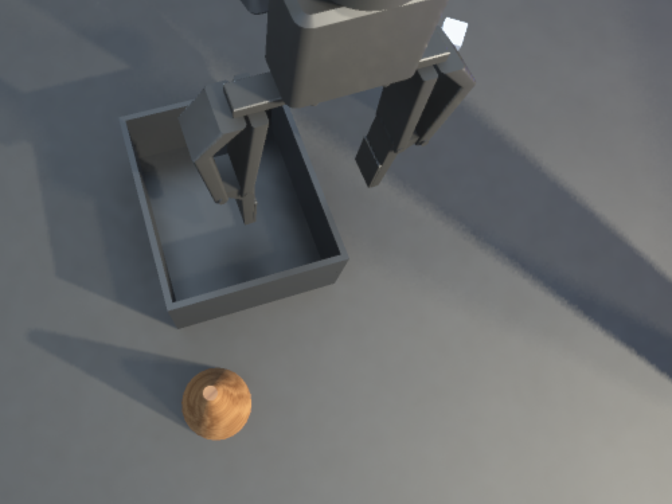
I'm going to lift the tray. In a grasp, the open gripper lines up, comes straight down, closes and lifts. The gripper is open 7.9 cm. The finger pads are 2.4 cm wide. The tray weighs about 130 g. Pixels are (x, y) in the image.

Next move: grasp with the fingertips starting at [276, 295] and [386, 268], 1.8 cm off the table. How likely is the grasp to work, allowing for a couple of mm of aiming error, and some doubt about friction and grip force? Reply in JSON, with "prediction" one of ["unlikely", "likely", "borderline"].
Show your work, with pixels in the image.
Way in: a finger hits the tray at [276, 273].
Answer: {"prediction": "unlikely"}
